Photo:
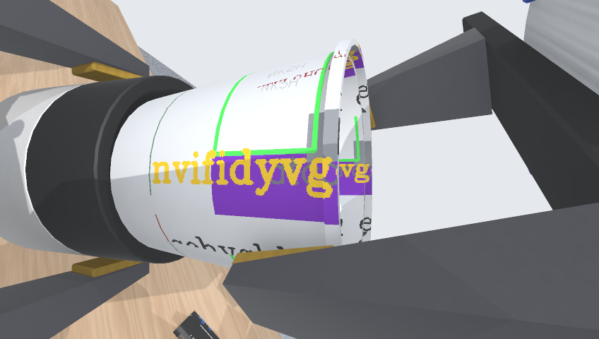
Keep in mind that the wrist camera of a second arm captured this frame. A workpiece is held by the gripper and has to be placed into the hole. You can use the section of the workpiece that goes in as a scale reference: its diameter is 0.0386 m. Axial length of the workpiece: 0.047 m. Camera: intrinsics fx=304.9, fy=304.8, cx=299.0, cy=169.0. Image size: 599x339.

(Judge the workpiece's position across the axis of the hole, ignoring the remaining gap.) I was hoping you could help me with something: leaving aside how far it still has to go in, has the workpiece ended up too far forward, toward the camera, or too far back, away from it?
forward

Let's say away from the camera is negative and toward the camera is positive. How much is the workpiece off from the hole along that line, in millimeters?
+4 mm

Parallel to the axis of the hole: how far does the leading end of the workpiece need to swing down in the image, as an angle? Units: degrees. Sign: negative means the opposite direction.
0

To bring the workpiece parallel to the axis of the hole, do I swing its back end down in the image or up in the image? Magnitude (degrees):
0 deg

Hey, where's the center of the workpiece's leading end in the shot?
(177, 173)

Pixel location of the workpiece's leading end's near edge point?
(110, 174)

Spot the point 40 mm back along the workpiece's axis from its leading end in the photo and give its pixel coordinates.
(327, 173)

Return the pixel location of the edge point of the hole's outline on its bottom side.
(179, 248)

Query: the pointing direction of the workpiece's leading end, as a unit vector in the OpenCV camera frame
[-0.95, 0.01, 0.31]

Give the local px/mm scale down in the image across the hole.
3.7

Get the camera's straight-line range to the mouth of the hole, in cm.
9.0 cm

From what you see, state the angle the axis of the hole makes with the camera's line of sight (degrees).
51 deg

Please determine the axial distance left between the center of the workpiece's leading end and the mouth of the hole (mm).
2 mm

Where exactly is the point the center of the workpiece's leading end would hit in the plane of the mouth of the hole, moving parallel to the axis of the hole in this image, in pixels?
(170, 173)

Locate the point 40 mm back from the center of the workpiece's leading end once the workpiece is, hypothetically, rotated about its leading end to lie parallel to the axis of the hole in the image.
(327, 174)

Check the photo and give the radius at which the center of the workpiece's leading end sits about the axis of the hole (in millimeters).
4 mm
